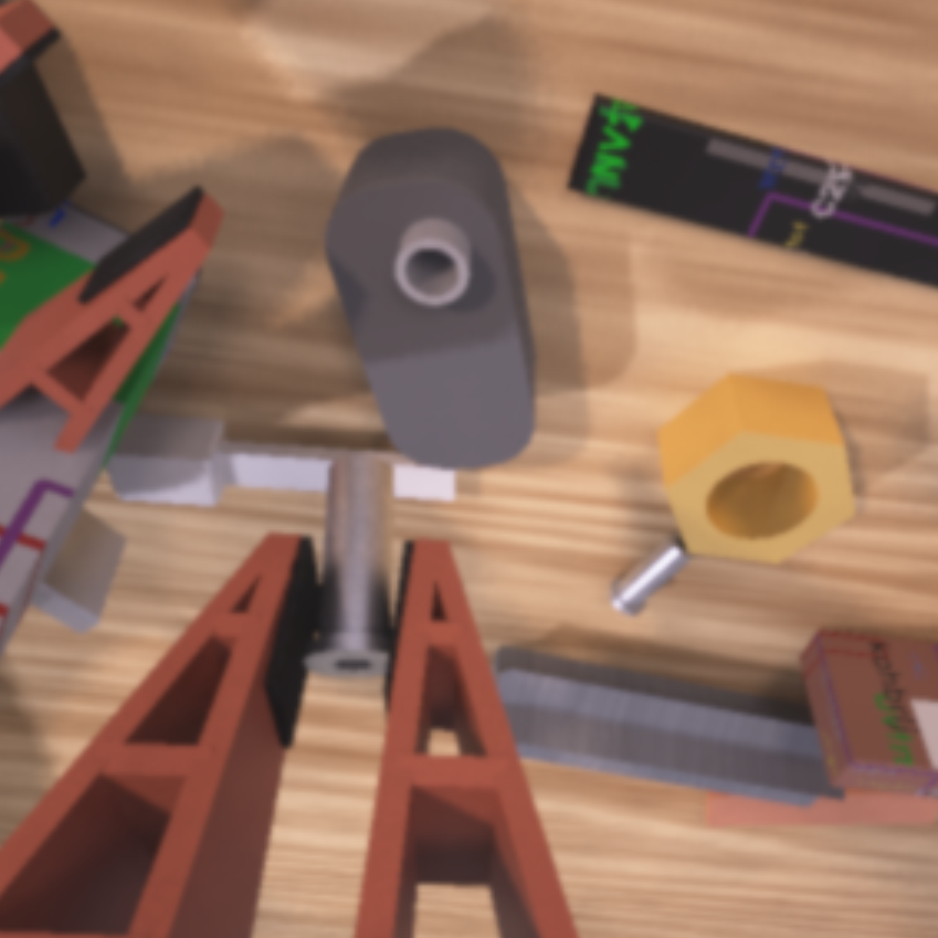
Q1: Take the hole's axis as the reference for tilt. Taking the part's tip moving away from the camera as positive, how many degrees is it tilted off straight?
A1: -16°

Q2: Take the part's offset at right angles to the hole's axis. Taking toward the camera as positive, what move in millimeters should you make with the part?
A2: 5 mm

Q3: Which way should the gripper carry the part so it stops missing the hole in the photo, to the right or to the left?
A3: It should carry it to the right.

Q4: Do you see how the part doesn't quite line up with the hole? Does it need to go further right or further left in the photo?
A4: It needs to go further right.

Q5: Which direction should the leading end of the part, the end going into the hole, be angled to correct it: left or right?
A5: right
